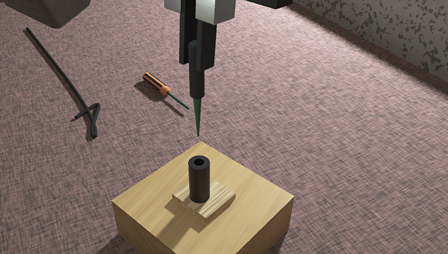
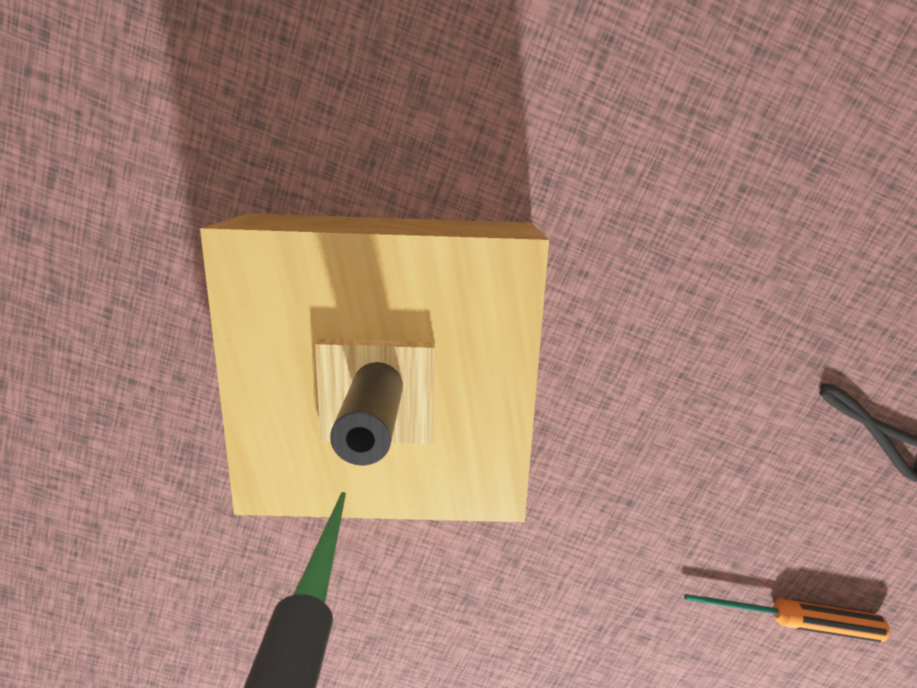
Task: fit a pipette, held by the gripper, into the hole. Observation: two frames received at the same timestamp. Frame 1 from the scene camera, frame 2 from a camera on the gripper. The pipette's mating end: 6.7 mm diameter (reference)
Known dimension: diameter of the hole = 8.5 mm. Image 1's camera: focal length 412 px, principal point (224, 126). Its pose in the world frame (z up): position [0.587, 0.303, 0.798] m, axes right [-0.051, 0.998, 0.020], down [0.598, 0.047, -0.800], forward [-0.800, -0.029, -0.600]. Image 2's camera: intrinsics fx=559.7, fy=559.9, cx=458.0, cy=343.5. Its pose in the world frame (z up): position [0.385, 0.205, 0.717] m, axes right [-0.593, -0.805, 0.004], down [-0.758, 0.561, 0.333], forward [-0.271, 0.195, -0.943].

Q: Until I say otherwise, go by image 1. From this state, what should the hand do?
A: It's lined up and straight, so push it straight in.
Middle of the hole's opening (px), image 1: (199, 162)
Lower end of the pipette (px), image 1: (198, 136)
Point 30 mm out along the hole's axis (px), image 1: (198, 132)
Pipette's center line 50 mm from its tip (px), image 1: (196, 80)
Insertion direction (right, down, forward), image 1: [-0.02, 0.80, 0.60]
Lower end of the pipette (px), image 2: (343, 493)
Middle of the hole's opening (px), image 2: (360, 439)
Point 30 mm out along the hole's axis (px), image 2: (340, 502)
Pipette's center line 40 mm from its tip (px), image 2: (300, 627)
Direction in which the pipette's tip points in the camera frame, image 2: [0.00, -0.33, 0.94]
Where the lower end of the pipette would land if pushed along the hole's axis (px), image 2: (361, 439)
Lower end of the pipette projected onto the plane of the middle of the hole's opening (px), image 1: (198, 162)
